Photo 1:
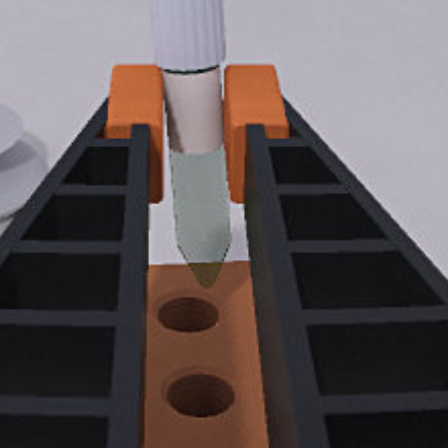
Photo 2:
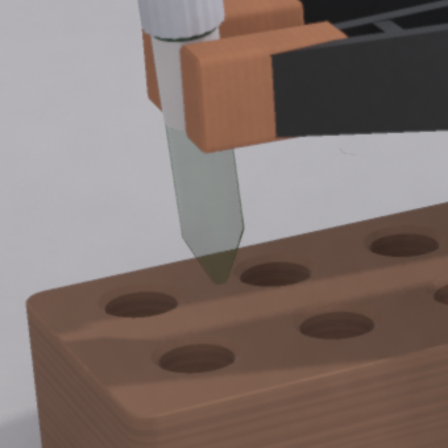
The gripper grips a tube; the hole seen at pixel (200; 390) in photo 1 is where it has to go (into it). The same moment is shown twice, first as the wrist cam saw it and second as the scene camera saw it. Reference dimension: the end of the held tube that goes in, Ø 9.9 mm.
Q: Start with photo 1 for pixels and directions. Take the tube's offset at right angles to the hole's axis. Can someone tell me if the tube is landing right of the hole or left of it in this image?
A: It's landing right of it.

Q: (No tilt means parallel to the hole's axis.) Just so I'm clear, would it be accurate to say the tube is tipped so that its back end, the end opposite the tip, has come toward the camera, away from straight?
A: No

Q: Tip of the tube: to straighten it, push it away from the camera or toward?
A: Away

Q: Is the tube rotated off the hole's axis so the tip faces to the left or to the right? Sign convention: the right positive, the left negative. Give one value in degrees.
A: 5

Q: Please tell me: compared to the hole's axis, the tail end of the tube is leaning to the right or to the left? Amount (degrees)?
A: 5 deg left

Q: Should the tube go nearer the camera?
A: Yes

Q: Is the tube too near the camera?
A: No
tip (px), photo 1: (207, 284)
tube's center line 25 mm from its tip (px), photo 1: (198, 161)
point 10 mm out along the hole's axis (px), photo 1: (201, 346)
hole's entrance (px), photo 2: (336, 320)
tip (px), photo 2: (220, 280)
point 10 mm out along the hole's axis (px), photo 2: (333, 263)
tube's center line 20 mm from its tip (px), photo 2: (203, 166)
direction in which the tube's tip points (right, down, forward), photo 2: [0.10, 0.84, 0.53]
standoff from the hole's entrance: 10.1 mm
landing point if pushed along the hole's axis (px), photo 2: (224, 339)
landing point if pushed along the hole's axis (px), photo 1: (206, 328)

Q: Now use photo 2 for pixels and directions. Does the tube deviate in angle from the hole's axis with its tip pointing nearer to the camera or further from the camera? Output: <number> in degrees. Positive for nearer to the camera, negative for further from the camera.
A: -6

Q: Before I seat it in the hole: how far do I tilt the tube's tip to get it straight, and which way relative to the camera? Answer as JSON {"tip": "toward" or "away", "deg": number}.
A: {"tip": "toward", "deg": 6}

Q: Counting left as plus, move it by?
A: -18.0 mm

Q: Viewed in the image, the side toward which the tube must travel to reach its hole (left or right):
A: Right
